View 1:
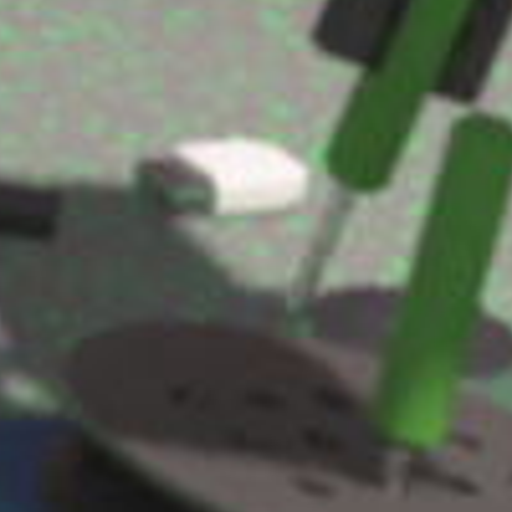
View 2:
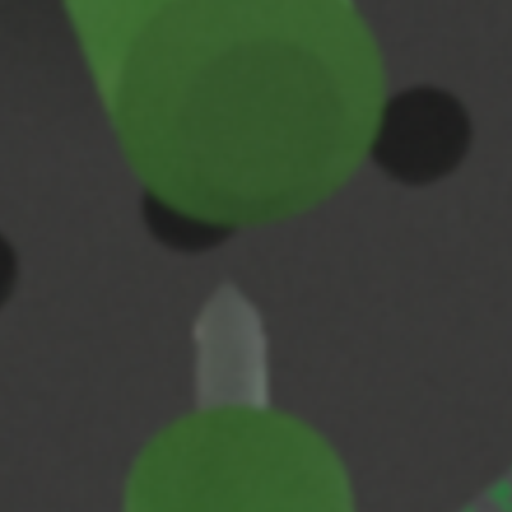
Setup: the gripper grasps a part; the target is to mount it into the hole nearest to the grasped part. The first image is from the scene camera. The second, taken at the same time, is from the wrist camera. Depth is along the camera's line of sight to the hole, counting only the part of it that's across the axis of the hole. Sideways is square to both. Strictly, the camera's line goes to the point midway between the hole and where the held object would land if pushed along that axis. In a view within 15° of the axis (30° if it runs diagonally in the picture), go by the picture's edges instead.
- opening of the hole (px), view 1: (262, 399)
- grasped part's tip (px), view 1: (289, 320)
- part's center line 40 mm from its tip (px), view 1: (403, 62)
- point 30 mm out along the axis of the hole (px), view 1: (319, 200)
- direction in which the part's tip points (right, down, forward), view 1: [-0.40, 0.92, 0.03]
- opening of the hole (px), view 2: (194, 204)
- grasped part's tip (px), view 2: (226, 285)
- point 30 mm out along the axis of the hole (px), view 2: (303, 457)
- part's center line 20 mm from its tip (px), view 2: (236, 474)
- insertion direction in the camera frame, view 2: [-0.14, -0.27, 0.95]
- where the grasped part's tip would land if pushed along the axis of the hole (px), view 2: (187, 193)
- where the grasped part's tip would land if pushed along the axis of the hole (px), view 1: (267, 401)
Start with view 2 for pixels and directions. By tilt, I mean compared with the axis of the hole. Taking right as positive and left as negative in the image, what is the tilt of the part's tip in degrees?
9°
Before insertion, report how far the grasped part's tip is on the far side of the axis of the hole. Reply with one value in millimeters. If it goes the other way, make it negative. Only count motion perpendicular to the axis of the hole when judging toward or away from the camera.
-0.8
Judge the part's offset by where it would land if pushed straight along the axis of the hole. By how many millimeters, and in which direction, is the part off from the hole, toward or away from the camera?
0.8 mm toward the camera
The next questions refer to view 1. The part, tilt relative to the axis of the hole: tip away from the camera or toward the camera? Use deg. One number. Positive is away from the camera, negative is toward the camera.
-5
